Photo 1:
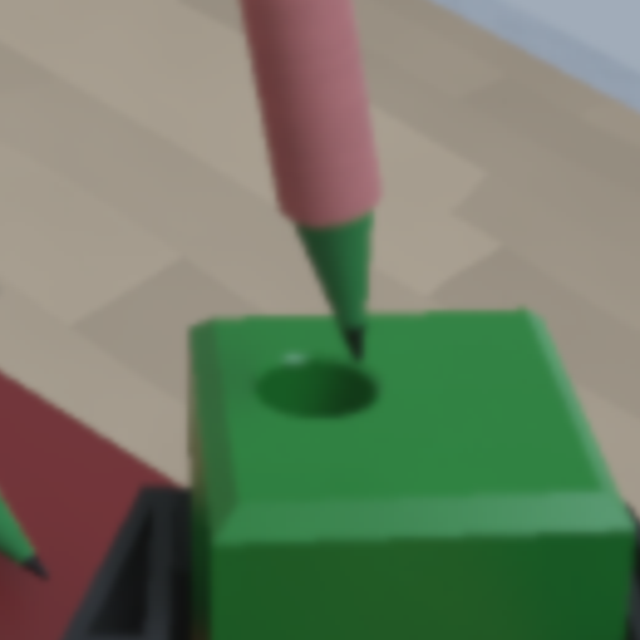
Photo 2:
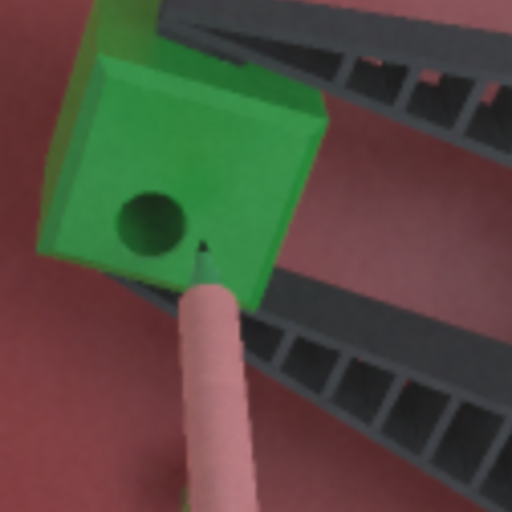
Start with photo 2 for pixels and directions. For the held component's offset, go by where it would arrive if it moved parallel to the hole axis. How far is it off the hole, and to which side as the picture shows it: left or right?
7 mm to the right
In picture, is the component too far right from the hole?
Yes
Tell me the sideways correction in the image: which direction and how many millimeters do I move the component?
Left, 7 mm
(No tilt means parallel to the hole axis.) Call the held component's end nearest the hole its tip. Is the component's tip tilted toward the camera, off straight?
Yes.
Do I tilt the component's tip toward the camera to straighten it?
No.
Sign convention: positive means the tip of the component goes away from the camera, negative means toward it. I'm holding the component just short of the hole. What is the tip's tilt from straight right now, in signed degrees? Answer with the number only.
-11
